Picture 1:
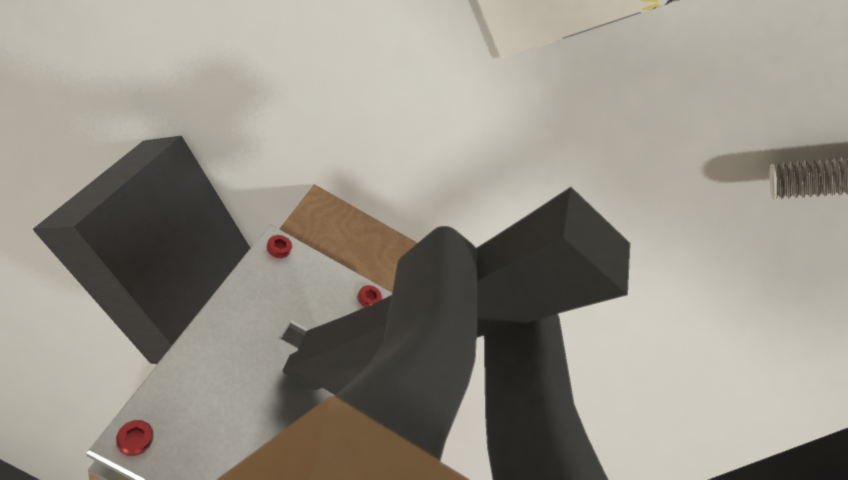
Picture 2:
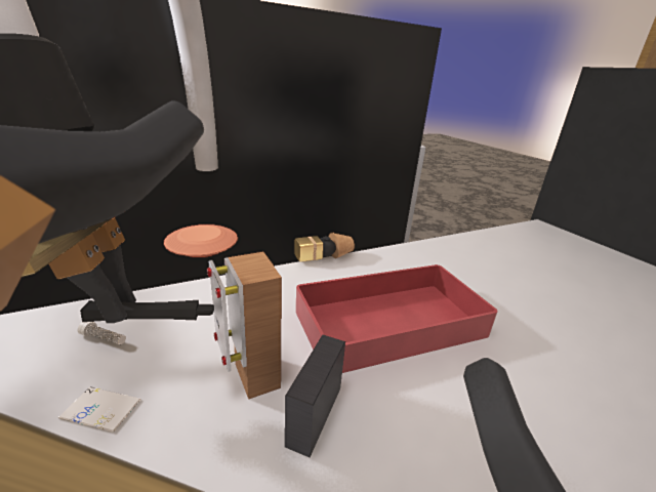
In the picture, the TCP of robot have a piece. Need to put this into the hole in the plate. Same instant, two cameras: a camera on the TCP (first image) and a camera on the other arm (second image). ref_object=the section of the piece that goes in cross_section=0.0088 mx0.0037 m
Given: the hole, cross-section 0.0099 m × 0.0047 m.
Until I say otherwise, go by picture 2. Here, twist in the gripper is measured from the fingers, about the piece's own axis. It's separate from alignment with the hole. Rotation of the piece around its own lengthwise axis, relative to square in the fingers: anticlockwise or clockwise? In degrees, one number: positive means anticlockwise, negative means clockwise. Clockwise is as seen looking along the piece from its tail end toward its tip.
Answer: 0
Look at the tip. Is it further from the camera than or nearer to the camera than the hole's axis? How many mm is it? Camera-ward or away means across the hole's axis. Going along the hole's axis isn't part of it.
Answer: 3 mm nearer
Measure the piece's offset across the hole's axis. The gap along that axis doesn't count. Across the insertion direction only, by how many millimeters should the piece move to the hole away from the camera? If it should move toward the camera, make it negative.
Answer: +3 mm
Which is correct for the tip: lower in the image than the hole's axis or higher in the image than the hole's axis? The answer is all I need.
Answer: higher
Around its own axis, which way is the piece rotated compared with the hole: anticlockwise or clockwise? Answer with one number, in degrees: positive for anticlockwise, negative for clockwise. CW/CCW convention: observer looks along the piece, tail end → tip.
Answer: 6
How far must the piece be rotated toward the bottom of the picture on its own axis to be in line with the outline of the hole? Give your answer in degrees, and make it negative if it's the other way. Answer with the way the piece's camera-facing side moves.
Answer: 6
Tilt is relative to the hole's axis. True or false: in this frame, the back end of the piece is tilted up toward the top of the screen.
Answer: True
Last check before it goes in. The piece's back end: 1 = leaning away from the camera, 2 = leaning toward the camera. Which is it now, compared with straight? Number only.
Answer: 1
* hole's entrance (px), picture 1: [305, 340]
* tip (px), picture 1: [298, 374]
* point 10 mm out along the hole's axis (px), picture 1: [316, 318]
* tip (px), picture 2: [213, 309]
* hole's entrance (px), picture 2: [217, 322]
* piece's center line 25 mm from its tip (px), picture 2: [174, 310]
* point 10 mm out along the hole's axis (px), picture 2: [202, 325]
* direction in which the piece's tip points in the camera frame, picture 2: [0.98, 0.02, 0.18]
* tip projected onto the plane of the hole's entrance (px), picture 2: [215, 309]
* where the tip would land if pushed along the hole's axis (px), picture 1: [297, 377]
